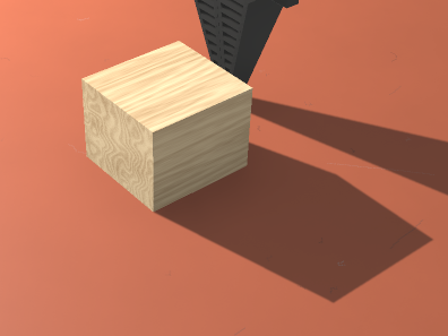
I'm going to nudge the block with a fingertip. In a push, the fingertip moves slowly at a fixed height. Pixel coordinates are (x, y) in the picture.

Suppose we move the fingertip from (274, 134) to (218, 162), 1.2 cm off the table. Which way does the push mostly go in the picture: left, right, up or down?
left

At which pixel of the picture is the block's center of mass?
(166, 123)

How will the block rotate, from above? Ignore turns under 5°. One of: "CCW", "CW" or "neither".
CW
